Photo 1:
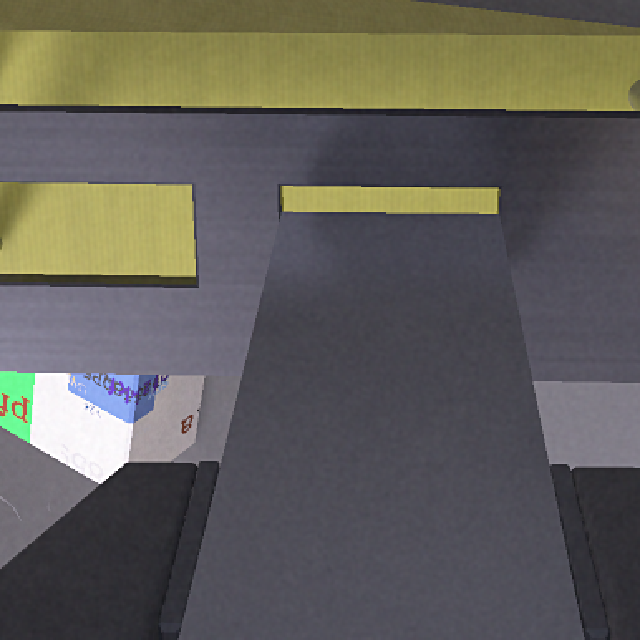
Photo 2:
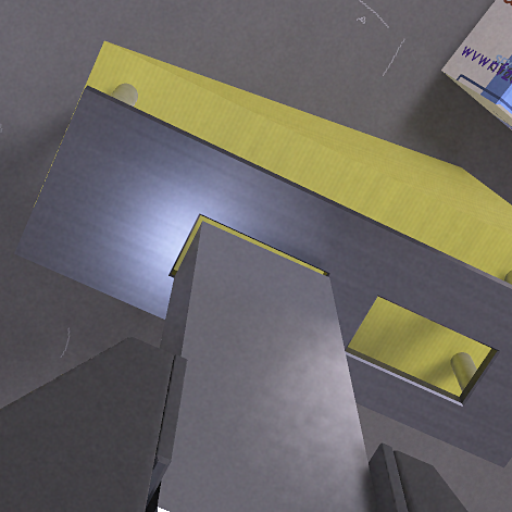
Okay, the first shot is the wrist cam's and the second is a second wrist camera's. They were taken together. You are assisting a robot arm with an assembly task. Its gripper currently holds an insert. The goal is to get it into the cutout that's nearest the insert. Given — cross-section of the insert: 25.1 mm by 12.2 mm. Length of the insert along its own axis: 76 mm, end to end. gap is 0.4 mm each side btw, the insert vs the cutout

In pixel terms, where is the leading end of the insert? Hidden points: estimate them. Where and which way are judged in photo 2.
(251, 274)
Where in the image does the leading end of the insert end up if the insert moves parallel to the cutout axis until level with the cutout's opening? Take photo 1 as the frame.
(389, 248)
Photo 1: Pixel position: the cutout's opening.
(389, 239)
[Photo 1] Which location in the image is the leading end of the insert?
(389, 257)
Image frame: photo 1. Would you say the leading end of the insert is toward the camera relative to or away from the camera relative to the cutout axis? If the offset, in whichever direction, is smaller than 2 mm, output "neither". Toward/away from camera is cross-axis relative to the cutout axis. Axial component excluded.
neither
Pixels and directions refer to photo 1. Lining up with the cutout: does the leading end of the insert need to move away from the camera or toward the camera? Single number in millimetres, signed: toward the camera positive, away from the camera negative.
1.2
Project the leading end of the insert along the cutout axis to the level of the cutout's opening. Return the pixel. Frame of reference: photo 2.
(251, 268)
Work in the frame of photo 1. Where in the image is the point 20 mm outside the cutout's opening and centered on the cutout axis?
(389, 313)
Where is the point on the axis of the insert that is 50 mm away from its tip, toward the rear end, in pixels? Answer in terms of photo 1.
(384, 507)
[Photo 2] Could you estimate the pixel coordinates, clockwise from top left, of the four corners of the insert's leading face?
(206, 226), (319, 277), (295, 321), (183, 272)
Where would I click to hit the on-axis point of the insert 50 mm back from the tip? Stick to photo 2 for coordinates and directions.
(251, 444)
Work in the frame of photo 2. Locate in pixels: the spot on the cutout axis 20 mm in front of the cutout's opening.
(248, 326)
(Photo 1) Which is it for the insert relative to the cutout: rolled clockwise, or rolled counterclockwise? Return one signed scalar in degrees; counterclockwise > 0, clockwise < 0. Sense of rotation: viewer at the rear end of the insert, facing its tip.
0
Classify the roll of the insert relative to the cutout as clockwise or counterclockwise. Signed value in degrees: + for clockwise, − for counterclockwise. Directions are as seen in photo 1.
0
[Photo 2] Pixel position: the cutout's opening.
(249, 274)
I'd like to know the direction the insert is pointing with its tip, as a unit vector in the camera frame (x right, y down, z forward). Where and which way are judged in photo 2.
[0.02, -0.33, 0.94]
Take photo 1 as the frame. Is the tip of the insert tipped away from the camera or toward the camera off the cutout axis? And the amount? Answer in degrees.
0 deg
